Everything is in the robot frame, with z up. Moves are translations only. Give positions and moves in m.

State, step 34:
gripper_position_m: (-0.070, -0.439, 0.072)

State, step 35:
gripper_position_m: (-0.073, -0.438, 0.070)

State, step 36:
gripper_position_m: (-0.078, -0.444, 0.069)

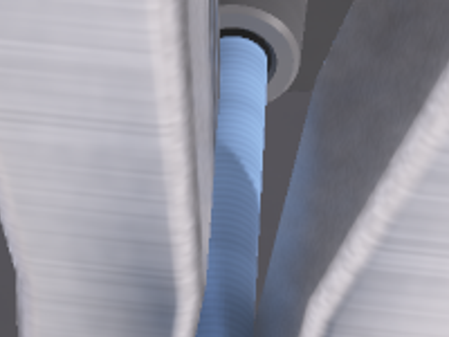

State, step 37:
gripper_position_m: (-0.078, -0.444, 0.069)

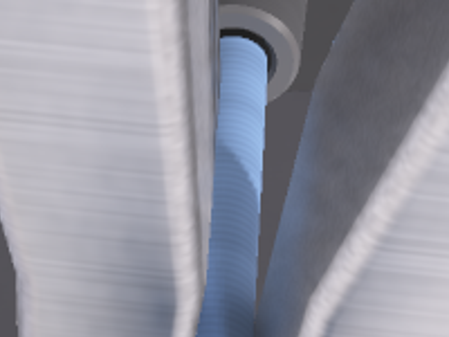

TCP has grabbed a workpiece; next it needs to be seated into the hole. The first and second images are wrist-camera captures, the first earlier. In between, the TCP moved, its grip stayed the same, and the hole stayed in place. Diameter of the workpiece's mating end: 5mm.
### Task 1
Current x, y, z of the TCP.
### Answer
(-0.078, -0.444, 0.069)
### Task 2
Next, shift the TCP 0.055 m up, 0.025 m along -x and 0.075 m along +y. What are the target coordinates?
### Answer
(-0.103, -0.369, 0.124)
